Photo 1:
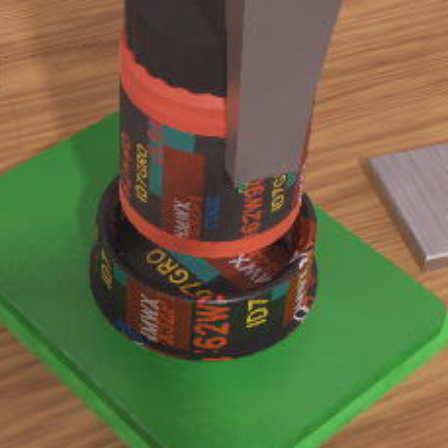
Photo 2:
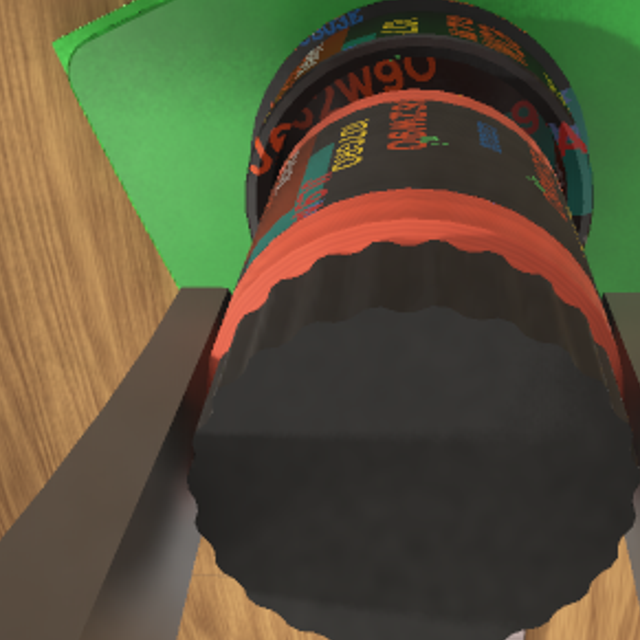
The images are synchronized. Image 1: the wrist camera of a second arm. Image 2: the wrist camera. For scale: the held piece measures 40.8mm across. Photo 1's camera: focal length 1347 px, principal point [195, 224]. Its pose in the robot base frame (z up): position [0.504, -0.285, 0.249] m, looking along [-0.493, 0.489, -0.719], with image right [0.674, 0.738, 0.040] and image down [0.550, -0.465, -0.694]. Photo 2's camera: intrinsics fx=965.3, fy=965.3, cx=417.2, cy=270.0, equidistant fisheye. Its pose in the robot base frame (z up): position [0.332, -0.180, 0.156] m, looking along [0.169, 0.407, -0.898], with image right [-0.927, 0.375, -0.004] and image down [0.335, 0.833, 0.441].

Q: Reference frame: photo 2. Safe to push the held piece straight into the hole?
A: Yes. It's lined up and straight, so push it straight in.
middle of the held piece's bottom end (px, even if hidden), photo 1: [210, 197]
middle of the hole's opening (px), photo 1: [206, 218]
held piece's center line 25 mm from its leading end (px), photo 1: [215, 114]
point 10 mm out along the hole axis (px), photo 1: [209, 187]
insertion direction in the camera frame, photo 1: [-0.04, 0.69, 0.72]
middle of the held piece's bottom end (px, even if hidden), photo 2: [417, 228]
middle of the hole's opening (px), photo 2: [419, 207]
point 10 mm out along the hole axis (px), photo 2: [419, 235]
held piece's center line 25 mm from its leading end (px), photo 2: [416, 316]
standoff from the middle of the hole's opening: 7.0 mm
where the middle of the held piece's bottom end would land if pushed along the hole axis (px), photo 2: [417, 209]
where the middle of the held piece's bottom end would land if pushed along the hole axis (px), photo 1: [208, 219]
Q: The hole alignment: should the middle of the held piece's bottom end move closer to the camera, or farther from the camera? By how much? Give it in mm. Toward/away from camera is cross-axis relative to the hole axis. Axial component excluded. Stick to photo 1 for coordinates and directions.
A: 0.2 mm farther
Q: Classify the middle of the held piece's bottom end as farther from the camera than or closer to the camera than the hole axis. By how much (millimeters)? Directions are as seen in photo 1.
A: 0.2 mm closer
